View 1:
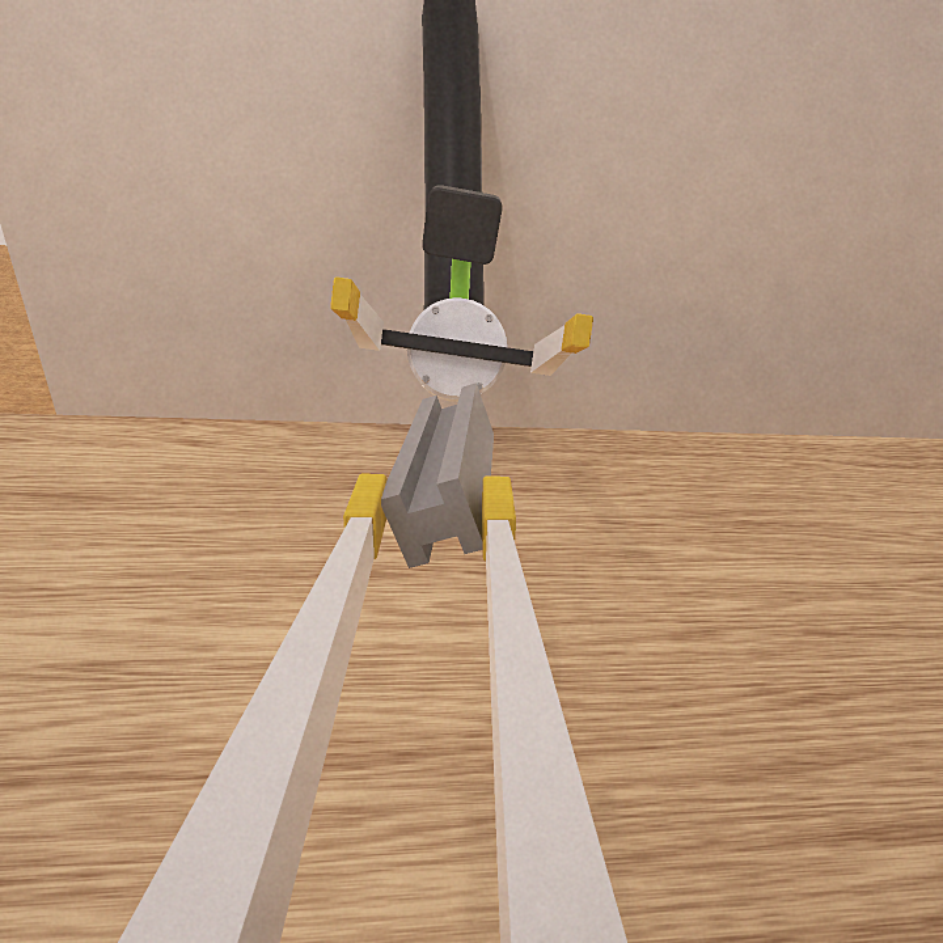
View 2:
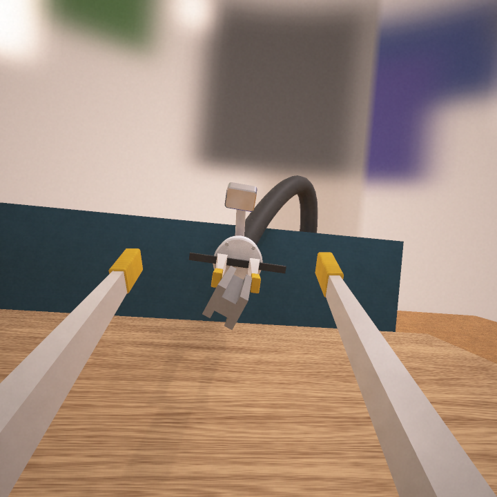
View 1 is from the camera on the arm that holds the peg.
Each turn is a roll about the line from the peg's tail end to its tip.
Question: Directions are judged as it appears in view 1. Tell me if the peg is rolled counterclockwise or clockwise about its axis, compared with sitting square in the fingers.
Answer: counterclockwise
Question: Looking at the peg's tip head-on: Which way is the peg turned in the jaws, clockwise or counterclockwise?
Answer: clockwise
